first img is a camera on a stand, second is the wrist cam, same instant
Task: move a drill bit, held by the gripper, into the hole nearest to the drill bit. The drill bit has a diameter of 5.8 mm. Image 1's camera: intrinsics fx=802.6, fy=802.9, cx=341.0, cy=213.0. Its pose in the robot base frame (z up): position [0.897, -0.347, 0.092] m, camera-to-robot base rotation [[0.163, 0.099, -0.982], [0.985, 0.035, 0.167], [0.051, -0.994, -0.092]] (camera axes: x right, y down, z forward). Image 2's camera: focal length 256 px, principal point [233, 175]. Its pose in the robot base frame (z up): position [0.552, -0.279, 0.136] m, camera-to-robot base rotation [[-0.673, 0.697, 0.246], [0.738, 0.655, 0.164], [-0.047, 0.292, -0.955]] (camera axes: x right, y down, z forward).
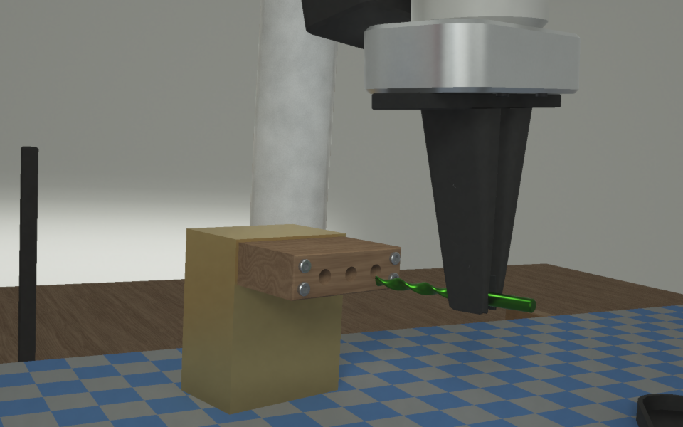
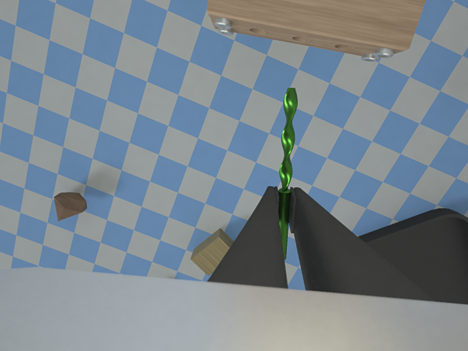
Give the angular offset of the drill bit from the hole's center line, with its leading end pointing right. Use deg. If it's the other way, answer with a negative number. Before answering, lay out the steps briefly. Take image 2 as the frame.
Leading end at [291, 88]
50 mm back along its center line: [283, 204]
If it were straight, that would be at [265, 201]
The difference has a component of 18.4 px right
At about 2.22 px/mm, that's 18.4 / 2.22 = 8.3 mm
Its tail end leans asin(8.3 / 50) = 10° that way, so its leading end points left
Answer: -10
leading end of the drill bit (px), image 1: [377, 280]
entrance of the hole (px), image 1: [351, 274]
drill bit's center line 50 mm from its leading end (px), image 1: [472, 296]
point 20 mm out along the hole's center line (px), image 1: [380, 281]
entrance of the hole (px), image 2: [302, 39]
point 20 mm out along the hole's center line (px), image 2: [289, 93]
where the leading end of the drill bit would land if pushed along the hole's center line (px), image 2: [302, 39]
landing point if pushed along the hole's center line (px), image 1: [351, 274]
